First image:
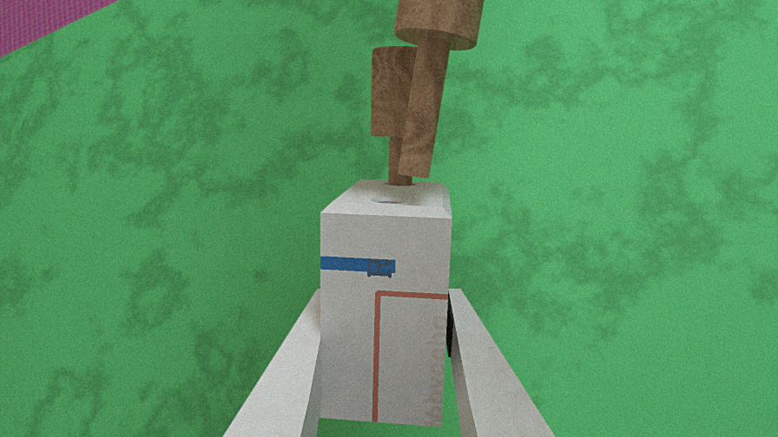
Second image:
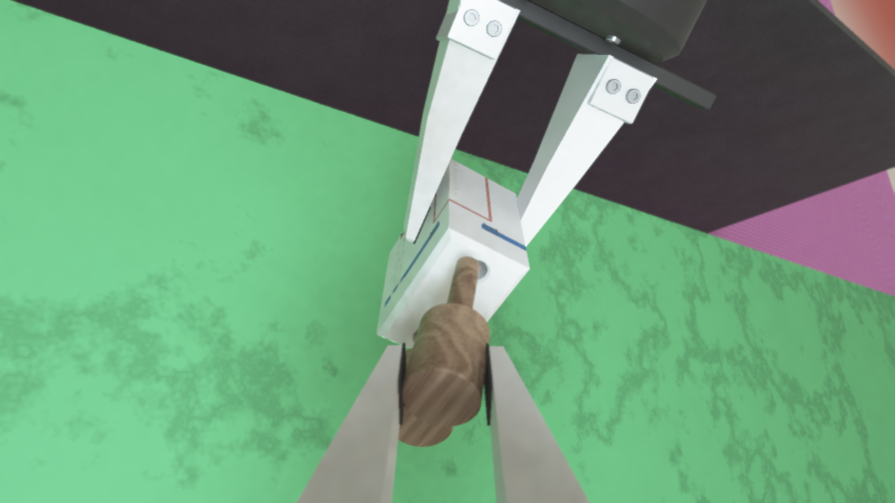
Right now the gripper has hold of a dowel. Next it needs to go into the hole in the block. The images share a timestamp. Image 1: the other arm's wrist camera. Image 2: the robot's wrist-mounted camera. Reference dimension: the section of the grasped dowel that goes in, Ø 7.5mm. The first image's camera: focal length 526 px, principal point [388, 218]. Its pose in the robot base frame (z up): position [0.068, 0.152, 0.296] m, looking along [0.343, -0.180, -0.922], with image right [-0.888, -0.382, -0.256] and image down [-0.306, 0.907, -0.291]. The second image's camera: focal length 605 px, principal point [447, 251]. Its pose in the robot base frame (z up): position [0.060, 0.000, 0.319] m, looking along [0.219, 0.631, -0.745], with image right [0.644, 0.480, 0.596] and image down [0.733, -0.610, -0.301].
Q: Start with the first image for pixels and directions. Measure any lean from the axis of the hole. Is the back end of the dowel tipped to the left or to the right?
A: right

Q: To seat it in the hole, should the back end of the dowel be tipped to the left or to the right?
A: left

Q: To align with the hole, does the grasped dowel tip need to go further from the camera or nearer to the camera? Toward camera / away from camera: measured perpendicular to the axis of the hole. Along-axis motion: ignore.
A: Further

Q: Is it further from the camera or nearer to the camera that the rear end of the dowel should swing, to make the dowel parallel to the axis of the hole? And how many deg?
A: 3° nearer

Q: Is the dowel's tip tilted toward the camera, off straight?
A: Yes.
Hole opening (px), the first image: [390, 200]
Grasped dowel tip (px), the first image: [413, 175]
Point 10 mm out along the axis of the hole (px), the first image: [391, 159]
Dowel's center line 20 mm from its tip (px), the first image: [427, 89]
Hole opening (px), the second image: [475, 271]
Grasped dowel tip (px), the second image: [467, 266]
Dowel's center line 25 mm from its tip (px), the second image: [457, 316]
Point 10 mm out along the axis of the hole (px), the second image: [476, 290]
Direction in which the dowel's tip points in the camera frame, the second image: [0.14, -0.53, 0.84]
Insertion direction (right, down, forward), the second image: [0.01, -0.54, 0.84]
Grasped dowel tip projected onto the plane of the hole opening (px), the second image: [467, 254]
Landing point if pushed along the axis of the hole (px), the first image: [412, 204]
